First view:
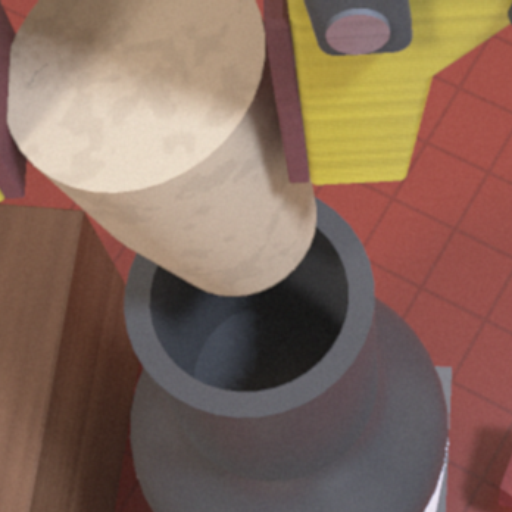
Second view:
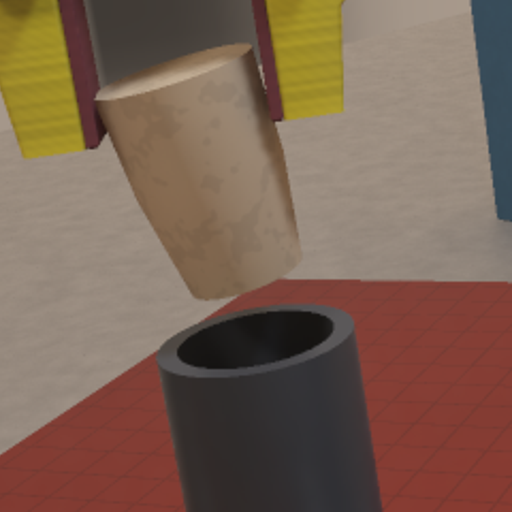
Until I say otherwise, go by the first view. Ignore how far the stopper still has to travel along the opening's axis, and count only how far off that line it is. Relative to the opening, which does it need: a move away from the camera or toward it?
toward
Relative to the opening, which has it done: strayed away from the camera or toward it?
away
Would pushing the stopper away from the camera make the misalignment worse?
Yes
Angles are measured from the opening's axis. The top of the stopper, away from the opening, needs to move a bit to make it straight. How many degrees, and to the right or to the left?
9° to the right
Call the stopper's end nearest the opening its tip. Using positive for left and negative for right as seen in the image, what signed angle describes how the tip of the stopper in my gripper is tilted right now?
-9°
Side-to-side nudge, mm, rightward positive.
-1.5 mm
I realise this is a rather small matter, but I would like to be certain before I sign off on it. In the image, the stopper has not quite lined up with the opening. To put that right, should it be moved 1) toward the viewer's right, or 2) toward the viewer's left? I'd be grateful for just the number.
2
